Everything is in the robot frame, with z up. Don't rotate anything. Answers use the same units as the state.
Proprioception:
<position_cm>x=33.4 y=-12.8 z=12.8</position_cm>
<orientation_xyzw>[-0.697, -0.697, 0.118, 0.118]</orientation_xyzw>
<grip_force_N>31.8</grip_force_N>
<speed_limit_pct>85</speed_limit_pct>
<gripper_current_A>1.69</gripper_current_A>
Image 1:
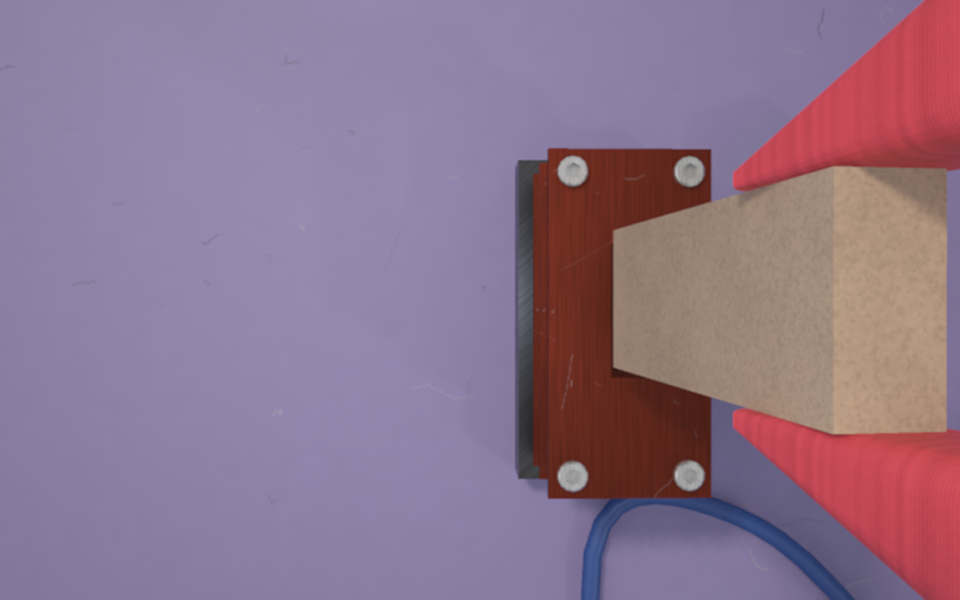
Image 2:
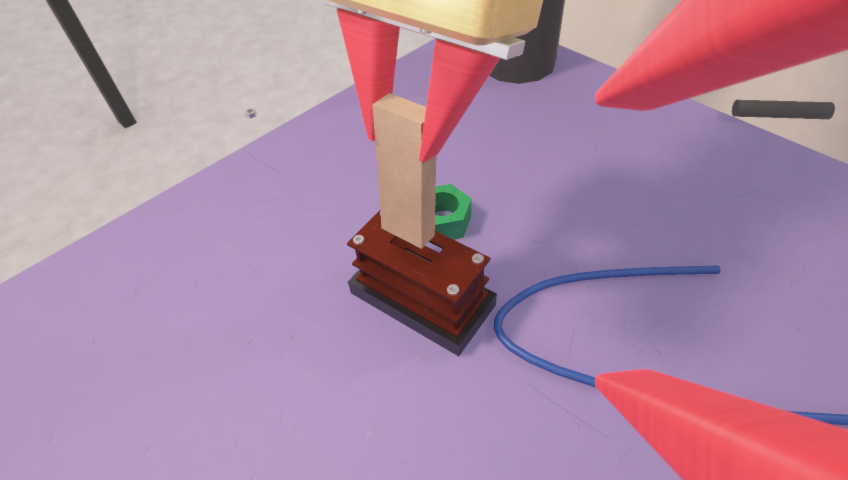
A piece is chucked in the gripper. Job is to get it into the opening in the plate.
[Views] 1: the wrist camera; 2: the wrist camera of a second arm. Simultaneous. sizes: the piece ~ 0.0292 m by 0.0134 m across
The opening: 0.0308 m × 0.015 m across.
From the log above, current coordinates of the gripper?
x=33.4 y=-12.8 z=12.8
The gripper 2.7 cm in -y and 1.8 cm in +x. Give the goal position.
x=35.2 y=-15.5 z=12.8
